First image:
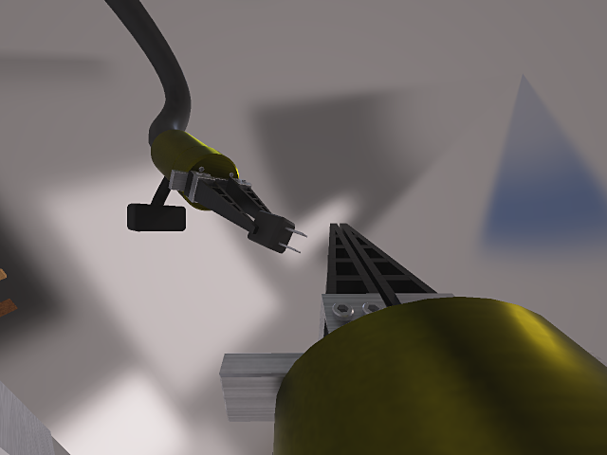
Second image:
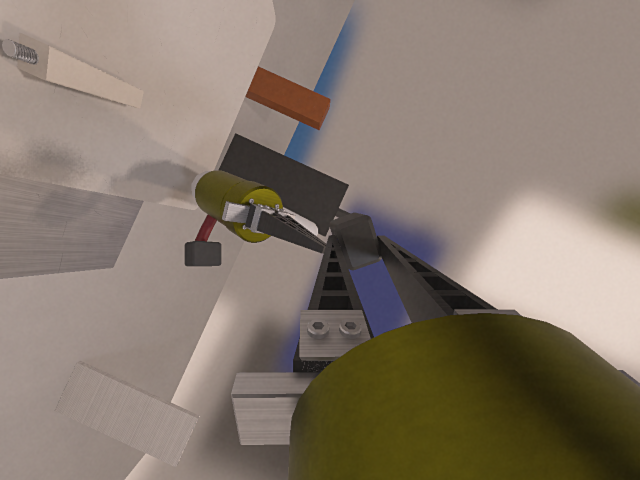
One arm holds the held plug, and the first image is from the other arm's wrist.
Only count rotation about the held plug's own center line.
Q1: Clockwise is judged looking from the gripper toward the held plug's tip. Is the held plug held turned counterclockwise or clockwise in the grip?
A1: Counterclockwise
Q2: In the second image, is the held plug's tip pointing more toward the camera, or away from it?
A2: Away
